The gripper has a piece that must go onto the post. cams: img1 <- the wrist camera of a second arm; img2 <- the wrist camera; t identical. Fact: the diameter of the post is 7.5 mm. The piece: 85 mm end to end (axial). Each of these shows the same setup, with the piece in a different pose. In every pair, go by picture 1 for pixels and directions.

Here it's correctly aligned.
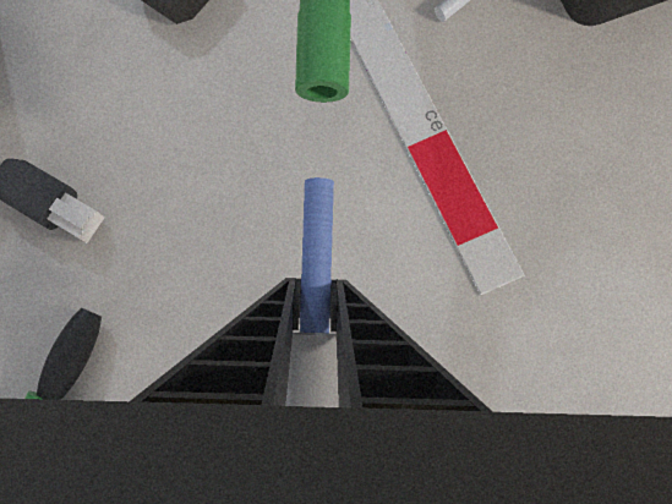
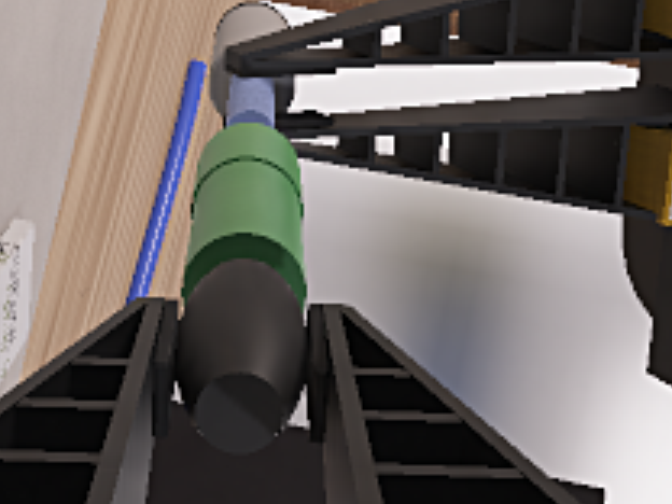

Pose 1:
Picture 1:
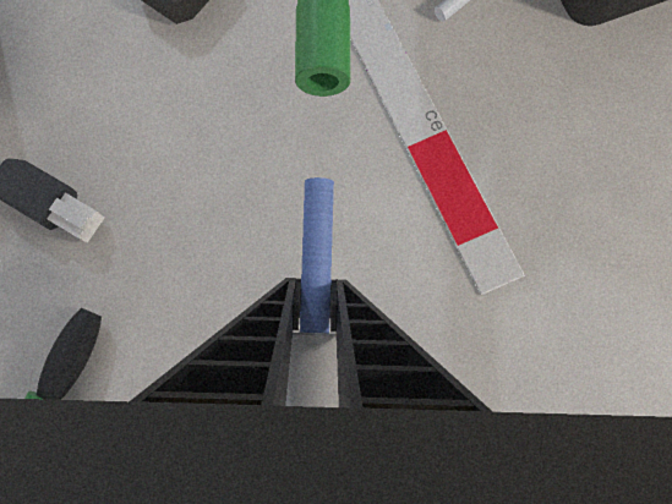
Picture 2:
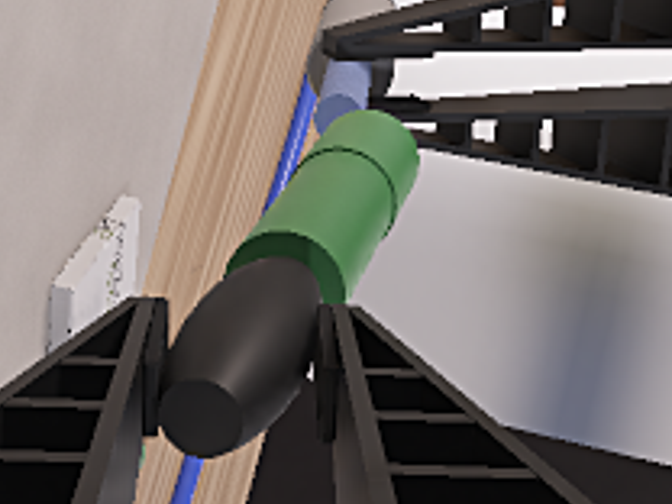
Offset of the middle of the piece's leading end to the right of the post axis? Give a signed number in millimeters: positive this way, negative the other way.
0.1
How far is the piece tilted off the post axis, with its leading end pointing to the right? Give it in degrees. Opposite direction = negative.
1
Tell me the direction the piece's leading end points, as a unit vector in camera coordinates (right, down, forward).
[0.00, 0.98, -0.21]
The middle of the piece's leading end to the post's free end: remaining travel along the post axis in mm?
23.8 mm

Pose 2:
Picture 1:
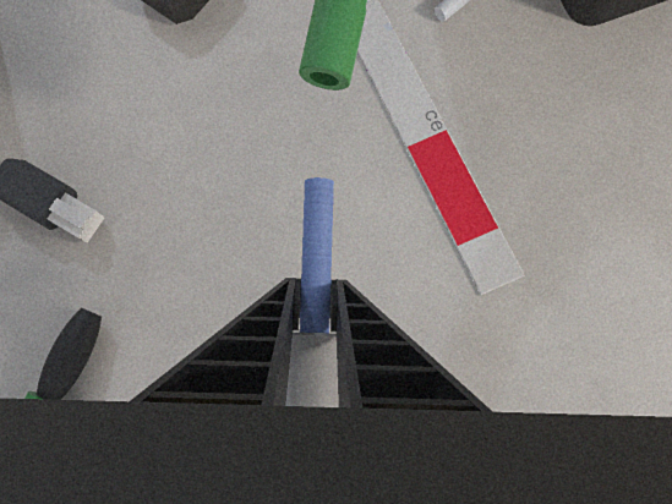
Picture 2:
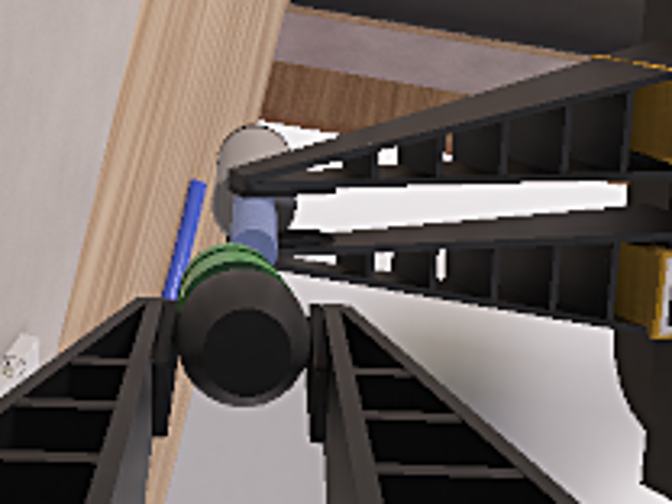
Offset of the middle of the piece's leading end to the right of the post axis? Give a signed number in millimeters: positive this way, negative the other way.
0.5
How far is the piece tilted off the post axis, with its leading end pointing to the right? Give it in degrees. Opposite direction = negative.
-11
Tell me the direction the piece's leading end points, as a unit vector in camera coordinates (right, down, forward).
[-0.22, 0.98, -0.04]
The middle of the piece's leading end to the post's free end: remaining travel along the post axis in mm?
28.4 mm

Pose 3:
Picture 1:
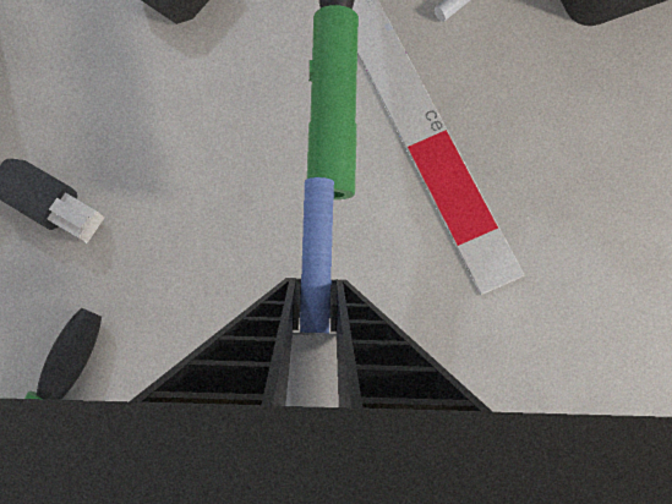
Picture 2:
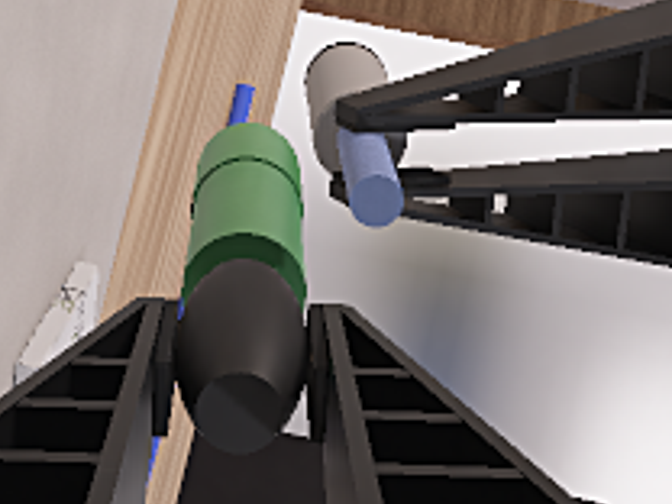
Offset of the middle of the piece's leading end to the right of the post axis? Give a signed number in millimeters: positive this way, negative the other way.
3.2
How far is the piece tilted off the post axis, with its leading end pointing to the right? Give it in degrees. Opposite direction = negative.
0
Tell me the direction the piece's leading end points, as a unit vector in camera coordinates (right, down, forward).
[-0.03, 1.00, -0.07]
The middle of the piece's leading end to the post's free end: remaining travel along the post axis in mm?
1.0 mm
